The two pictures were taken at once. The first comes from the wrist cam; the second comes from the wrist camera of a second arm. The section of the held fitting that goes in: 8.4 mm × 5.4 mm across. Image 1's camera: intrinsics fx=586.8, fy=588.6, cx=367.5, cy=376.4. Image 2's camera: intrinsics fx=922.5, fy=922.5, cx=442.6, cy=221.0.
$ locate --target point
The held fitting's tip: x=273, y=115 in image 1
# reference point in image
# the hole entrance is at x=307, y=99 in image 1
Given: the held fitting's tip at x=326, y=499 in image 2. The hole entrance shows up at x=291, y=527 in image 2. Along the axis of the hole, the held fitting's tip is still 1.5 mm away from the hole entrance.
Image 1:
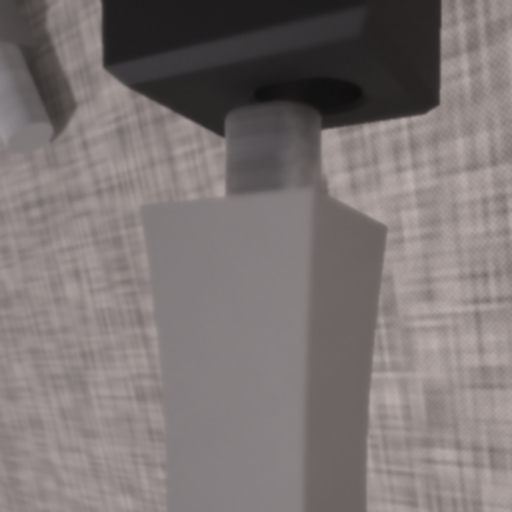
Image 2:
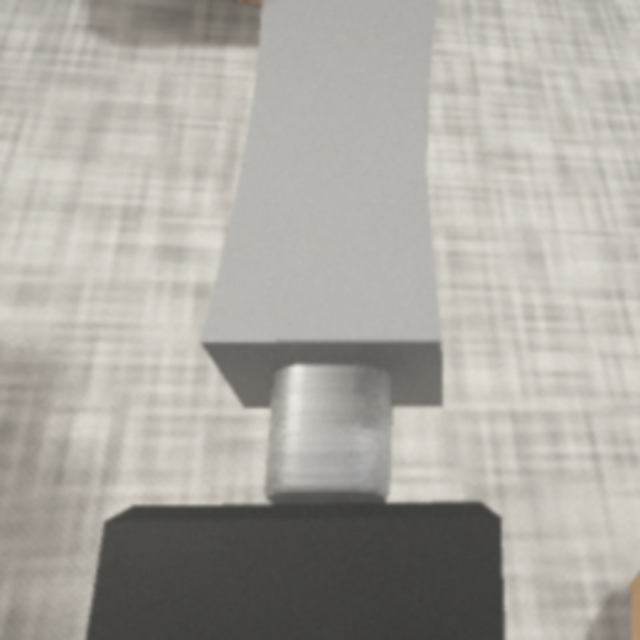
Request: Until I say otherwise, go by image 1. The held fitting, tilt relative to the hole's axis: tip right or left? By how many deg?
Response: 0 degrees
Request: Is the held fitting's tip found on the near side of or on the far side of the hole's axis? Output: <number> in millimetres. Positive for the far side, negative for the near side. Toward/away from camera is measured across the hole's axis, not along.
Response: 0.0
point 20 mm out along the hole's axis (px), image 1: x=307, y=335
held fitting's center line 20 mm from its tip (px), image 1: x=272, y=352
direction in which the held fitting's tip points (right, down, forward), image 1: [0.01, -1.00, -0.06]
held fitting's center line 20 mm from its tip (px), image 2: x=341, y=232
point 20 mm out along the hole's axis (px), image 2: x=308, y=259
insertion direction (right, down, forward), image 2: [0.01, 0.88, -0.47]
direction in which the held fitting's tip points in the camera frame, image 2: [0.00, 0.88, -0.47]
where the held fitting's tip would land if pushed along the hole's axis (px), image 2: x=325, y=523
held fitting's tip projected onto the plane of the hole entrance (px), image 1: x=273, y=97
